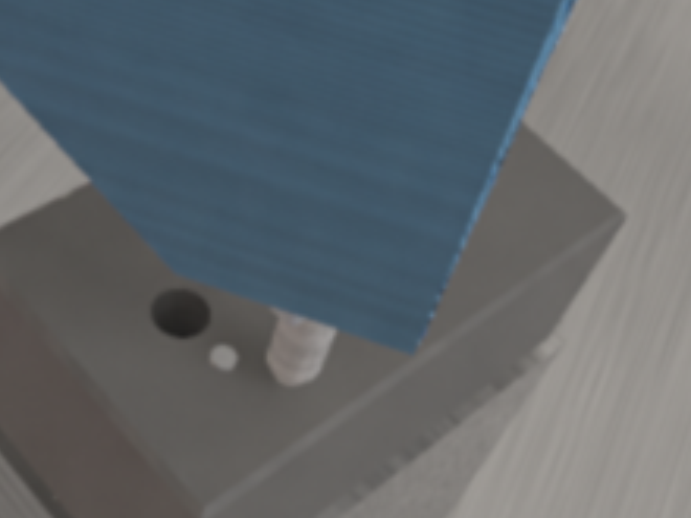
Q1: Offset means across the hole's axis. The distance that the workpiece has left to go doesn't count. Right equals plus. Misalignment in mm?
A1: 9 mm

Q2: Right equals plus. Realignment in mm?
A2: -9 mm

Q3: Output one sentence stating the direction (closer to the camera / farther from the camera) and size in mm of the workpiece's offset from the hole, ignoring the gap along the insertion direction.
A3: The workpiece is 3 mm closer to the camera.
